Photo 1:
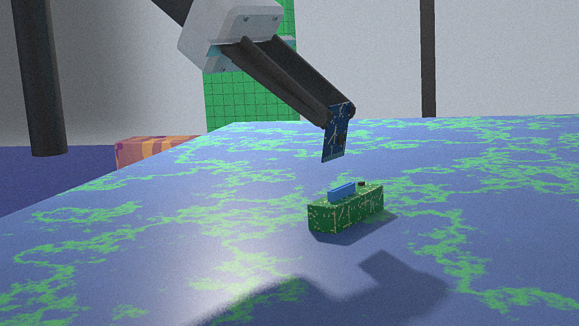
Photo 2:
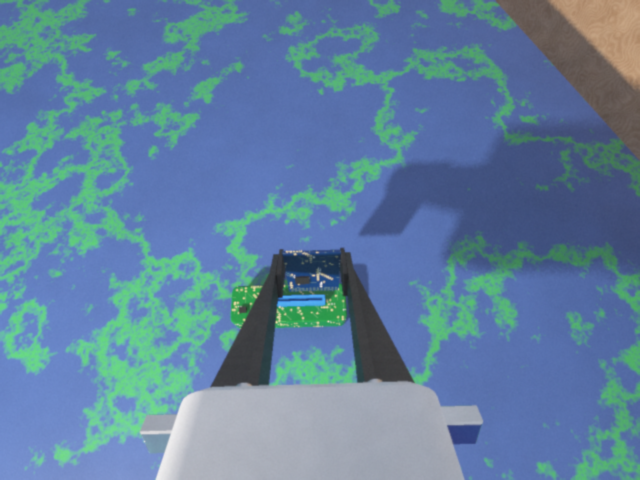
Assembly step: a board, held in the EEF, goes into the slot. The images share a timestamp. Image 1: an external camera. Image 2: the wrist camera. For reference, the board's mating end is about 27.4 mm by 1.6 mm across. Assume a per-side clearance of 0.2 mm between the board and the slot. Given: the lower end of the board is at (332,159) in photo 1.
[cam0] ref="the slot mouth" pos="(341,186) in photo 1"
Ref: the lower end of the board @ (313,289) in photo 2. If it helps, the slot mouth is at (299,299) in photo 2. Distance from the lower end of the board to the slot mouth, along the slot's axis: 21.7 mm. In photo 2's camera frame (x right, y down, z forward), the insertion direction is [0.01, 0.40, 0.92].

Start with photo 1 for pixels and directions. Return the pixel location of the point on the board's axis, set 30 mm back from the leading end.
(338,116)

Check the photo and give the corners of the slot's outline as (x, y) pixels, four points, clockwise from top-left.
(329,191), (350,182), (352,182), (332,191)

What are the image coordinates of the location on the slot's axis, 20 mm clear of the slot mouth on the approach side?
(340,159)

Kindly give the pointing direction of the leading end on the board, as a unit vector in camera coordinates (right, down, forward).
[-0.10, 0.95, 0.30]

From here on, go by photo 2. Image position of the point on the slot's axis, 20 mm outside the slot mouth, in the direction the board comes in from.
(297,290)

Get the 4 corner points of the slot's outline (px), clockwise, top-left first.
(276,298), (322,296), (322,300), (276,301)

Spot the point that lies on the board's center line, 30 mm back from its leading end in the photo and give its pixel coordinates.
(312,261)

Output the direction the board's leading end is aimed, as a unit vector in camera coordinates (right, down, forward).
[0.01, 0.57, 0.82]

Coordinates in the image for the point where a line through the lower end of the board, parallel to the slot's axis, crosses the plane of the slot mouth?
(314,299)

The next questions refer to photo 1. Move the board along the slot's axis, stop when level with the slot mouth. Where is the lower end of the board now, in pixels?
(334,189)

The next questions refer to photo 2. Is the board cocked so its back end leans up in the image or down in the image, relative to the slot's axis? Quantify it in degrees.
up, 11°

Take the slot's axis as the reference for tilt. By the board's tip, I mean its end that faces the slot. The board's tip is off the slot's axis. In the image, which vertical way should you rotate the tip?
Up

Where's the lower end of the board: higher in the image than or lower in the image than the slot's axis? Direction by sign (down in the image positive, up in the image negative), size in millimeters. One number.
0.2
